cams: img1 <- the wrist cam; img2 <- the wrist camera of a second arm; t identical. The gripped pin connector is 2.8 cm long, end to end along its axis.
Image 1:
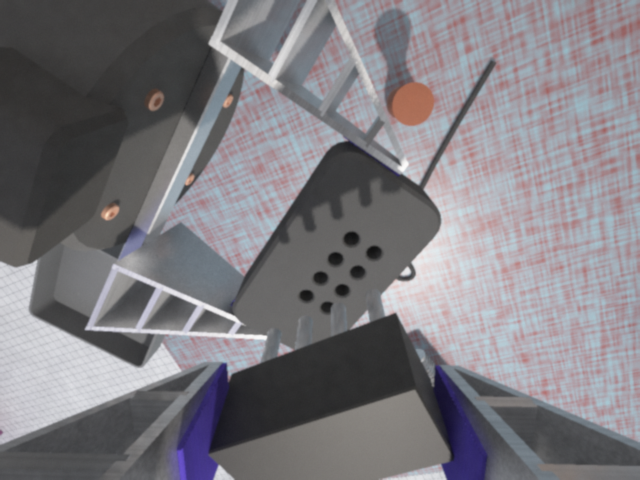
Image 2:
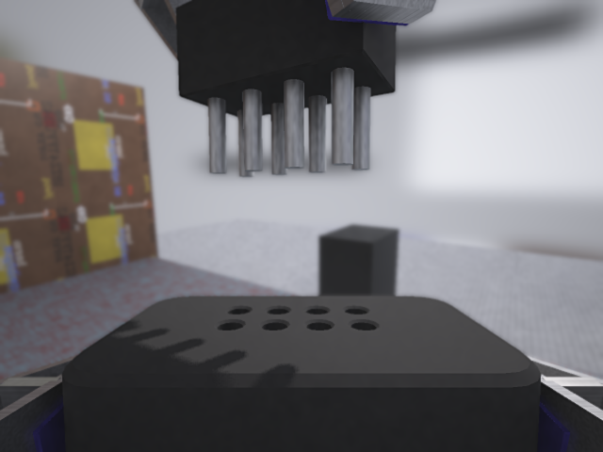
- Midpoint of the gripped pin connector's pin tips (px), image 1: (330, 327)
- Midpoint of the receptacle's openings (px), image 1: (339, 275)
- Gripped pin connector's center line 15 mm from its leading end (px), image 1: (330, 383)
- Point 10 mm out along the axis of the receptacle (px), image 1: (339, 295)
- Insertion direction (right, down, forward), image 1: [0.03, -0.45, 0.89]
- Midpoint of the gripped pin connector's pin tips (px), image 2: (286, 171)
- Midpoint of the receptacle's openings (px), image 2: (297, 316)
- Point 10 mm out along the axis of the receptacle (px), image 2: (297, 265)
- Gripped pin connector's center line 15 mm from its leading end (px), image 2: (285, 82)
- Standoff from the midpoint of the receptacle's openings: 27.2 mm
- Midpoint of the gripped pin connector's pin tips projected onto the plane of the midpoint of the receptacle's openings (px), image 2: (286, 325)
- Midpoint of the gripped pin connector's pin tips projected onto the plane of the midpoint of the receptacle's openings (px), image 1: (330, 264)

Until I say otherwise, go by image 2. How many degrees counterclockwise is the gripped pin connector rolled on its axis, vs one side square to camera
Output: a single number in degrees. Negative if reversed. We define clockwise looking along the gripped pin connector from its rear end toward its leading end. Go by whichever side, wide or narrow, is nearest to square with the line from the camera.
-32

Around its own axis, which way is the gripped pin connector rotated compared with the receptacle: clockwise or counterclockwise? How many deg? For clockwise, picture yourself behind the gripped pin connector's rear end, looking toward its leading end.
29° clockwise

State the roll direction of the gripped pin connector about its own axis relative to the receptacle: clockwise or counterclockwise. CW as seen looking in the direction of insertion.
Clockwise

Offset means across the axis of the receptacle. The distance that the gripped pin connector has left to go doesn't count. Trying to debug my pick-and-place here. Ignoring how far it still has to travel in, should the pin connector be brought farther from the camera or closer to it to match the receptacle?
Farther

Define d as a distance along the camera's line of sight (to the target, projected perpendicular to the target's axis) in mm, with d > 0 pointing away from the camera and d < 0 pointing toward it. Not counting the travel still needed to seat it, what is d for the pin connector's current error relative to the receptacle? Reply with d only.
-4.3

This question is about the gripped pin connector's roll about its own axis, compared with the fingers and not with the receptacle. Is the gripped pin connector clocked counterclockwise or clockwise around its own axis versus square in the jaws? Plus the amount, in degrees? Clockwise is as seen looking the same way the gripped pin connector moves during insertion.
27° counterclockwise
